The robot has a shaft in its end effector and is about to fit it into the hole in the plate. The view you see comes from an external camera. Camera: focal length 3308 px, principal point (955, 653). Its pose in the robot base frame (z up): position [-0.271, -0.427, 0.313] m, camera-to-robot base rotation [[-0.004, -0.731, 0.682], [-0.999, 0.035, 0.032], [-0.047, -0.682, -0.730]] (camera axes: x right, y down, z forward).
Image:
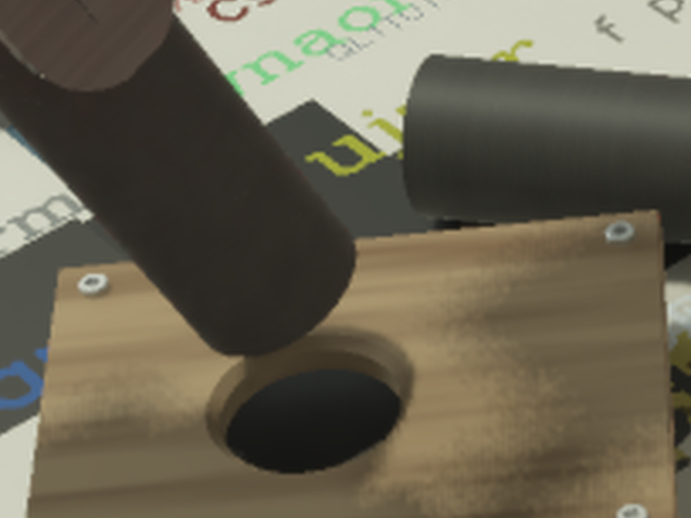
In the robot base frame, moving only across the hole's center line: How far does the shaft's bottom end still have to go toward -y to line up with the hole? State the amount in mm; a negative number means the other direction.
2
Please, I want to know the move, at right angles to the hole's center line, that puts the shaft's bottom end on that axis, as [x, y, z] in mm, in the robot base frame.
[-6.9, -2.4, 0.0]
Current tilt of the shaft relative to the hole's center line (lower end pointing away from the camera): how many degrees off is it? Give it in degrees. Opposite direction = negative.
1
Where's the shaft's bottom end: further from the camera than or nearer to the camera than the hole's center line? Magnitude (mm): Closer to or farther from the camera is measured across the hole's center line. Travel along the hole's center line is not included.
7 mm further
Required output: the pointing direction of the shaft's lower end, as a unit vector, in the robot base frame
[0.12, -0.33, -0.94]
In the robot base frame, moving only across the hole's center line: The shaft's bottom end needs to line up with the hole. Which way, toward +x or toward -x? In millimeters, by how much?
7 mm -x
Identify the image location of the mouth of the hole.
(308, 402)
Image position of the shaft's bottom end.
(276, 285)
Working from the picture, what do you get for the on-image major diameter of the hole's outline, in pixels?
185
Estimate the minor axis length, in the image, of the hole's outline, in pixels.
119
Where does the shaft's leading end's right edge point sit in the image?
(355, 242)
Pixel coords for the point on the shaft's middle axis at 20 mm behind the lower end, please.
(193, 186)
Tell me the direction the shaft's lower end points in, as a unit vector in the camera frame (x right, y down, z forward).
[0.37, 0.54, 0.76]
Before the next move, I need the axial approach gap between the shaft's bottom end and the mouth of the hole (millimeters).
15
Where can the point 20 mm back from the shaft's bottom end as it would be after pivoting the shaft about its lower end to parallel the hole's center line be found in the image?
(245, 165)
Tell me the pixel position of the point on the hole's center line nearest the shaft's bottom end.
(287, 319)
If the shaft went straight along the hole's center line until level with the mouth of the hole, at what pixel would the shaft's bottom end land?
(297, 368)
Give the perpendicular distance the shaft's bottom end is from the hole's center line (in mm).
7
